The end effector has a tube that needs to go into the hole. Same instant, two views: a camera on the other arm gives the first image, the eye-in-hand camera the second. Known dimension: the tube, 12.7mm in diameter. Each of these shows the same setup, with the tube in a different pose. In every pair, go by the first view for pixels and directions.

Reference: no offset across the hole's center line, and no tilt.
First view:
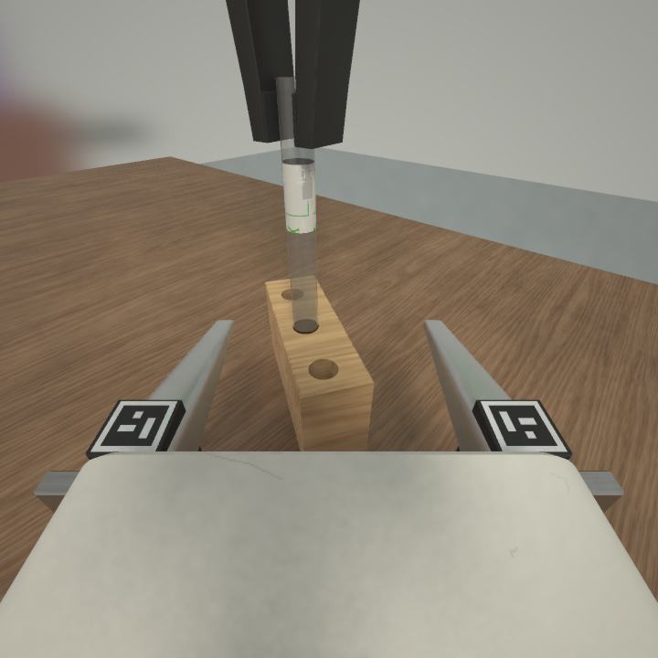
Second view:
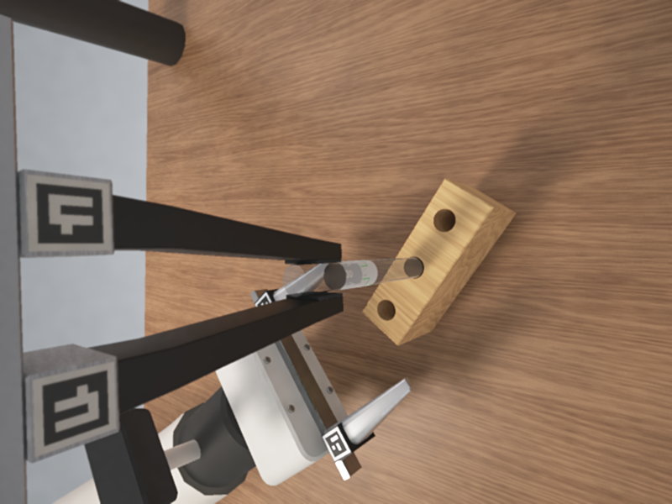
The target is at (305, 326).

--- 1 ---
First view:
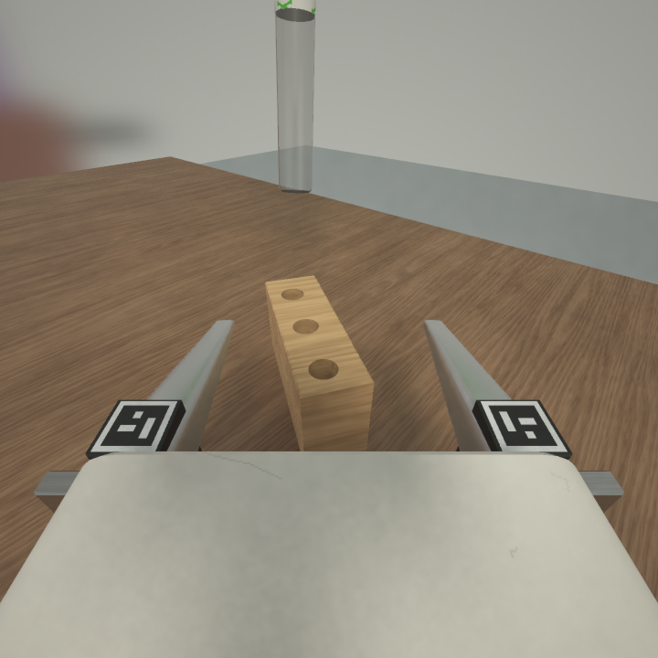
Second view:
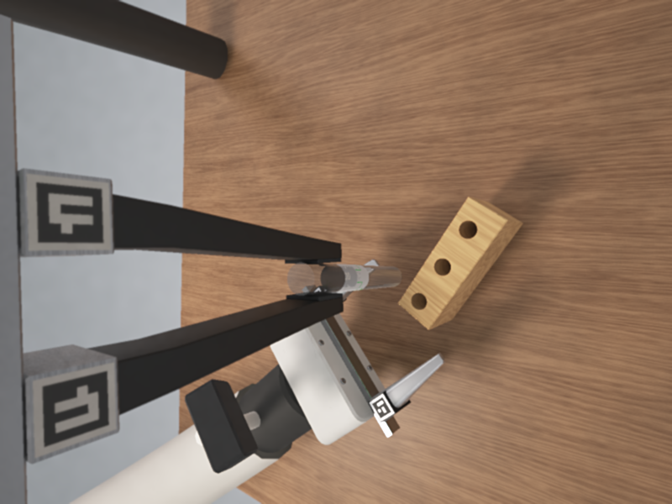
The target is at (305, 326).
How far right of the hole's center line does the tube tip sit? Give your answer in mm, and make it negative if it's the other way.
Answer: -1.6
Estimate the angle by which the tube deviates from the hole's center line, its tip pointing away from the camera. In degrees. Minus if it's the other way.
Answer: -9
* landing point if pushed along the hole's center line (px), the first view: (302, 333)
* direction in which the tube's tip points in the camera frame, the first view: [-0.04, 0.88, 0.46]

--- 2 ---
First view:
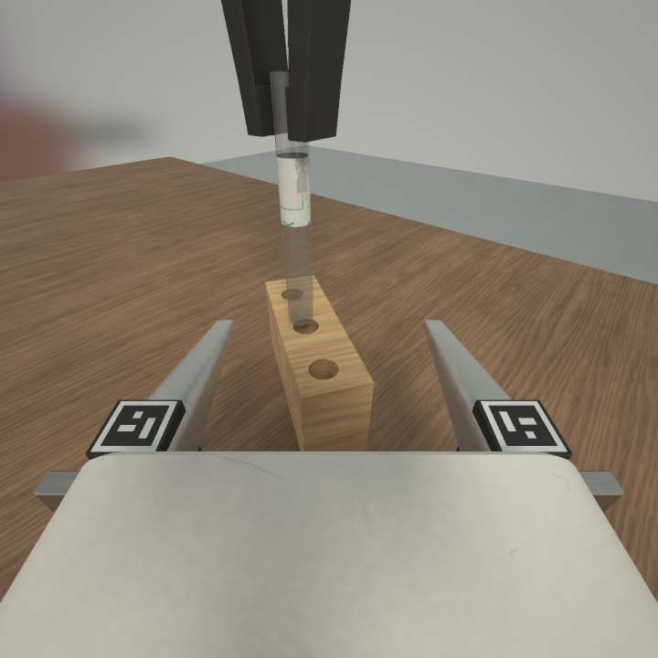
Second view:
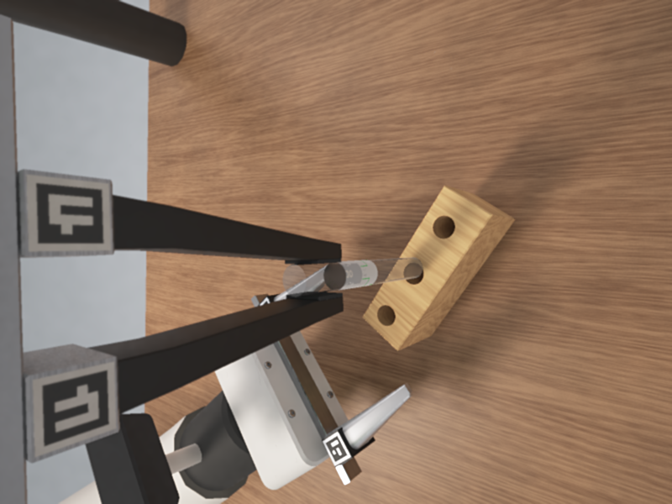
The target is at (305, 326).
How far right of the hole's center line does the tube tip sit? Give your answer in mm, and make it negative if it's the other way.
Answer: -2.1
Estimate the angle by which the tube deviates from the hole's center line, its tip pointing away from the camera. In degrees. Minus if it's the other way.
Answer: 0
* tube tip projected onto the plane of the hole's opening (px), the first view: (301, 322)
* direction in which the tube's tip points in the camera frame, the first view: [0.00, 0.80, 0.60]

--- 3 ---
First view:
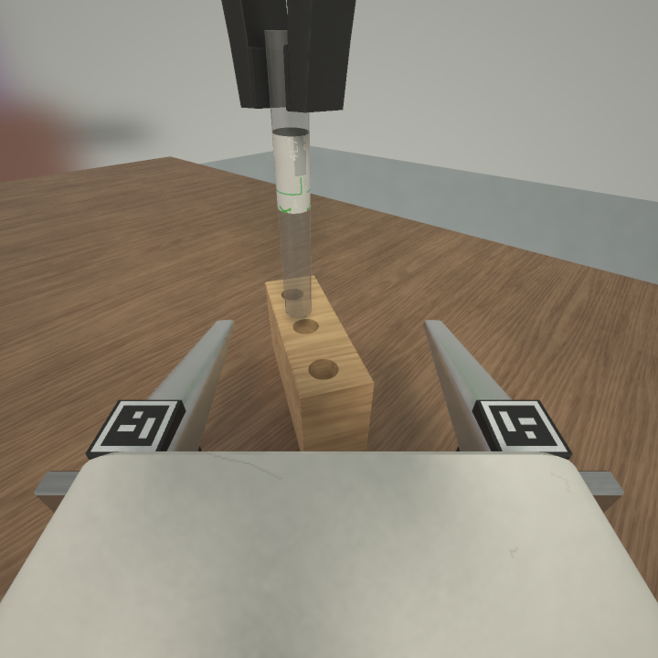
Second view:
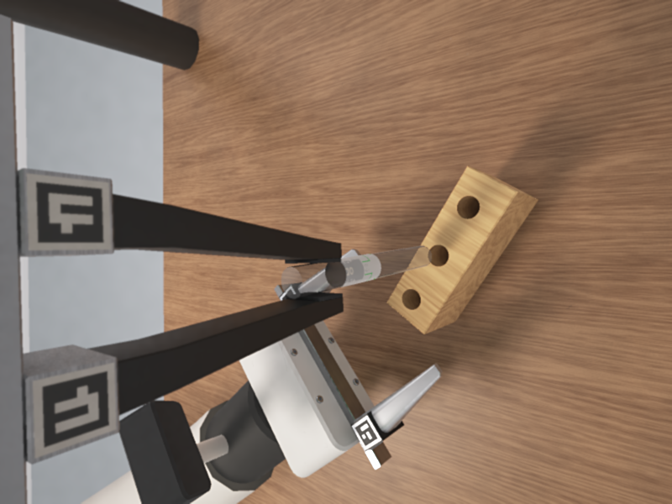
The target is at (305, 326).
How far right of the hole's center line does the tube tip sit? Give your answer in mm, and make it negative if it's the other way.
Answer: -3.2
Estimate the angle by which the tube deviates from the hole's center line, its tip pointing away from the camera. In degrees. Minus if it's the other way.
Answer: 5
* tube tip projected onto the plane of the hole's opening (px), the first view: (299, 330)
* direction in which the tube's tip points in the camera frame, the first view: [-0.02, 0.75, 0.67]

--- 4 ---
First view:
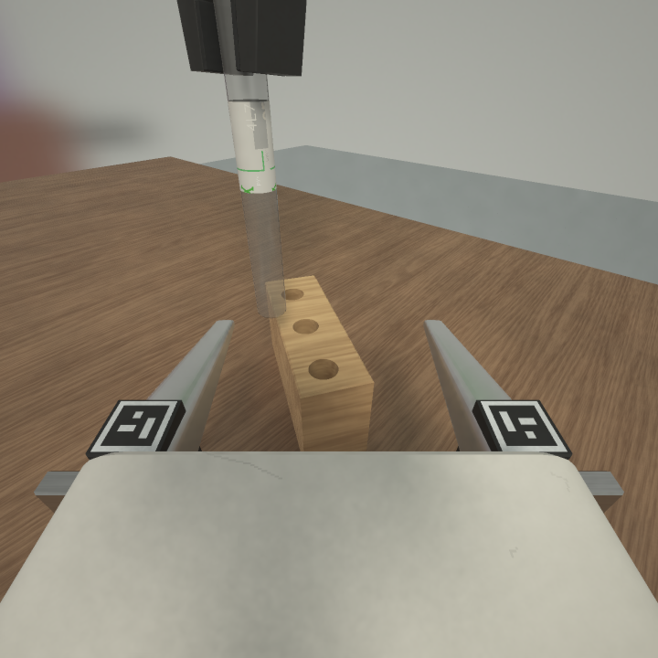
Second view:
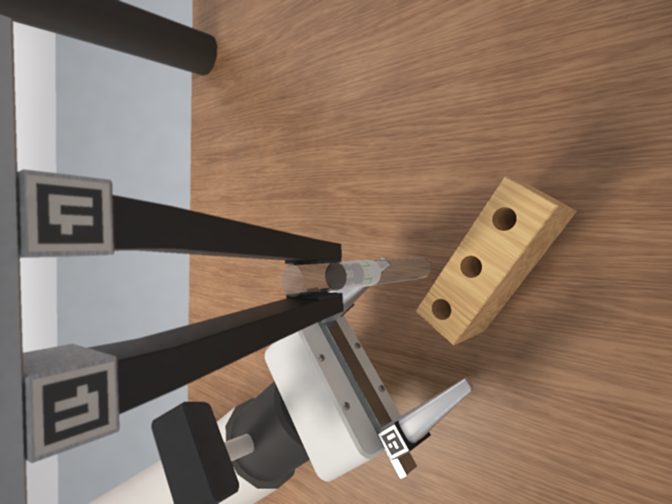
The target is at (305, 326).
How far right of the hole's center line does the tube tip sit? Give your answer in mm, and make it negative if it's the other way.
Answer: -15.3
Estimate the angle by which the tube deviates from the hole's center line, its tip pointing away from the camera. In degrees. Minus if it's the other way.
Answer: 0
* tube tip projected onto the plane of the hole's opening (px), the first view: (276, 346)
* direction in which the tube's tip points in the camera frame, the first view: [0.00, 0.80, 0.60]

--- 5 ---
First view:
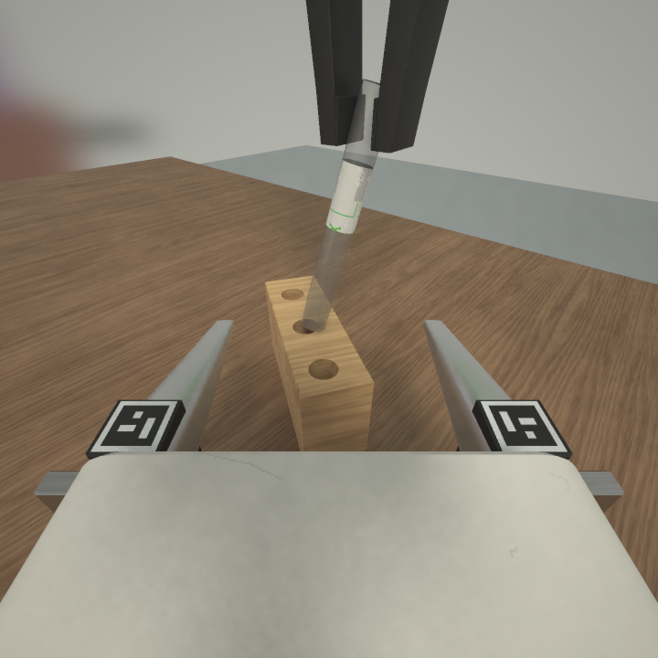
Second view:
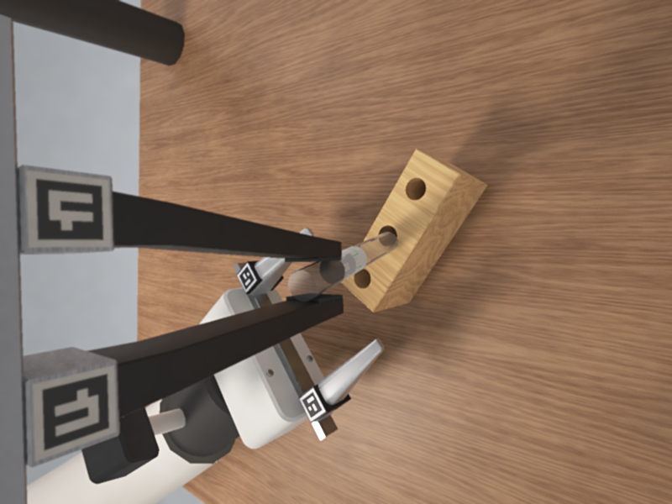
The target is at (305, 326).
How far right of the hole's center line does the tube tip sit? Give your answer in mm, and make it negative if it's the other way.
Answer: 3.8
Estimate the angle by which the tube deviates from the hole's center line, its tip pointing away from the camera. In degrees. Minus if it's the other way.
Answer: -1
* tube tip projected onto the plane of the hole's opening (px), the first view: (313, 327)
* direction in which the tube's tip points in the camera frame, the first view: [-0.25, 0.80, 0.54]
